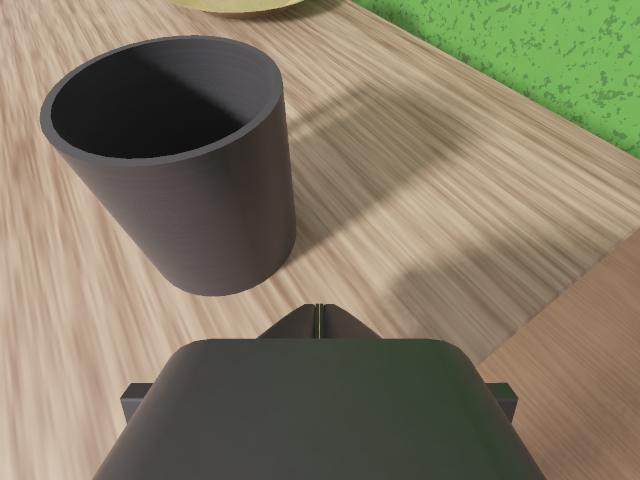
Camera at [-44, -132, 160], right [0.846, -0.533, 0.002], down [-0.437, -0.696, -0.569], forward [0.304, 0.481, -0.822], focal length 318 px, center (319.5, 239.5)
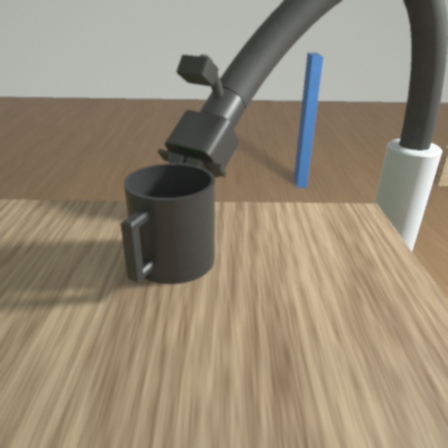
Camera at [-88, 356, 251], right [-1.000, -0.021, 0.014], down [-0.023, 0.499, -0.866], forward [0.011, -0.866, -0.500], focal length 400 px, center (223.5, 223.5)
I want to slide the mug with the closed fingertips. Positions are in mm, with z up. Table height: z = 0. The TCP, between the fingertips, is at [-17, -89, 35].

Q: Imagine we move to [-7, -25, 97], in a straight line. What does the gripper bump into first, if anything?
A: The mug

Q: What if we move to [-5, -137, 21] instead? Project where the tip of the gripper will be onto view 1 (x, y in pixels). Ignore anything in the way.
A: [410, 409]

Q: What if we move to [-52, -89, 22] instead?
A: [249, 367]

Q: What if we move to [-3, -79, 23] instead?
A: [334, 289]

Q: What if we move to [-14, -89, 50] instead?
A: [327, 292]

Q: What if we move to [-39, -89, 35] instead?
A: [272, 341]

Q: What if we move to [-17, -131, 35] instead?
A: [381, 408]

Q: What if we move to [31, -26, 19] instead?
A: [331, 198]
